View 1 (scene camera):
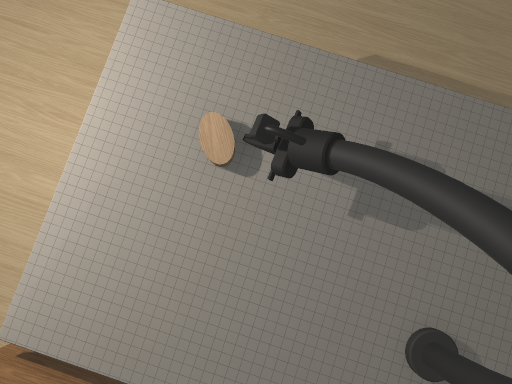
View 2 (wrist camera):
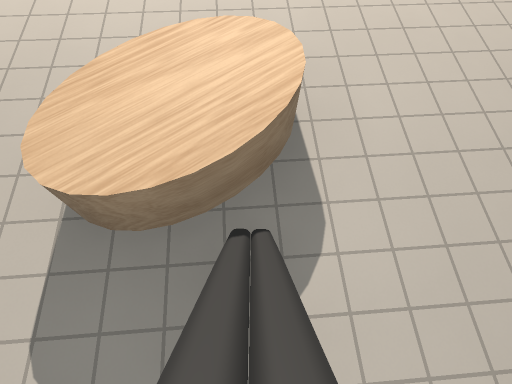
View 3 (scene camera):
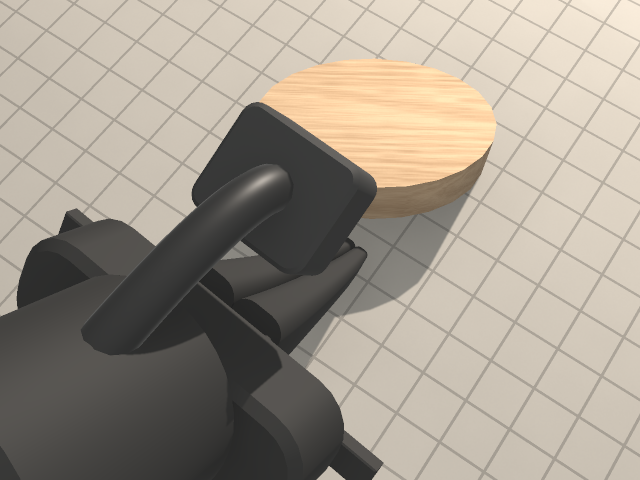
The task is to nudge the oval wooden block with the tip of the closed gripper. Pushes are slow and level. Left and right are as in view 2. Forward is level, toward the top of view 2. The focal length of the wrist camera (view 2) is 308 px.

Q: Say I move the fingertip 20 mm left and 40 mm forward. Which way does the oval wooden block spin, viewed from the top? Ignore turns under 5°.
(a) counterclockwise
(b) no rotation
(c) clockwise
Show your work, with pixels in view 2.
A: The push goes from [250, 244] to [200, 146].
In view 2, it goes mostly up.
The center of mass is at [184, 118]. Projected to the push's height, it's at [188, 129].
The push's line passes through the center of mass.
Pushing up, through the center of mass, slides it with almost no turn.
Answer: b
